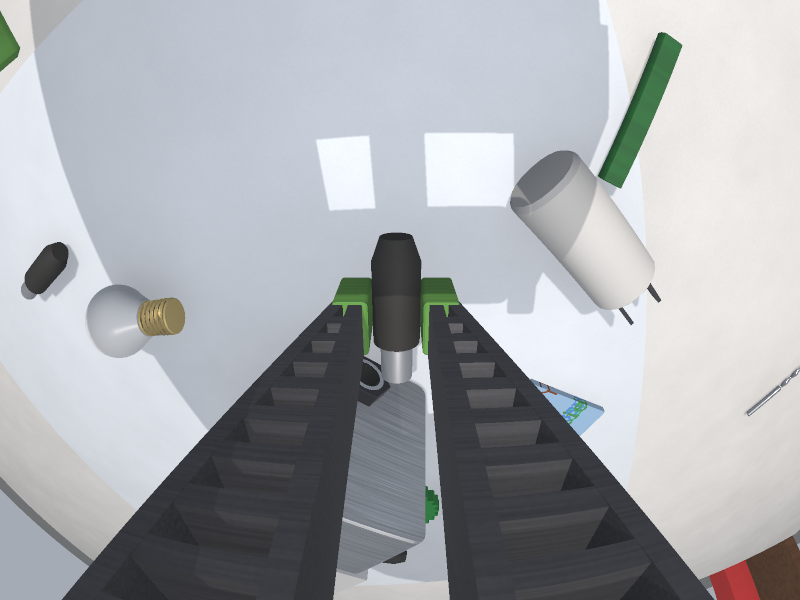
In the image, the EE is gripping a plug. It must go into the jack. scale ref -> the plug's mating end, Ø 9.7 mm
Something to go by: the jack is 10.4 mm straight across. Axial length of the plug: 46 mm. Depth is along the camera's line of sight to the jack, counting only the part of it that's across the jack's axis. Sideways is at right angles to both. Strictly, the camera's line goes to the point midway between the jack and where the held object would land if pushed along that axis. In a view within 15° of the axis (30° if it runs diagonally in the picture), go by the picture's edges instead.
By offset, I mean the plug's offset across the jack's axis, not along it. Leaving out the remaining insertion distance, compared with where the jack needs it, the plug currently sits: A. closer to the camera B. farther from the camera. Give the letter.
A

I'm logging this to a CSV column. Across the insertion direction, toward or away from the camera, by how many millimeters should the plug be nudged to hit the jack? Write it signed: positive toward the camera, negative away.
-3.0

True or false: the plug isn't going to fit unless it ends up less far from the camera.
False

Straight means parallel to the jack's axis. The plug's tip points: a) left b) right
b

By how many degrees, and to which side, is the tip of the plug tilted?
34° to the right

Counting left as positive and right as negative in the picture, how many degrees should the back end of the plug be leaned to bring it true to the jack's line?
-34°

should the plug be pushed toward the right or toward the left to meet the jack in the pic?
toward the left
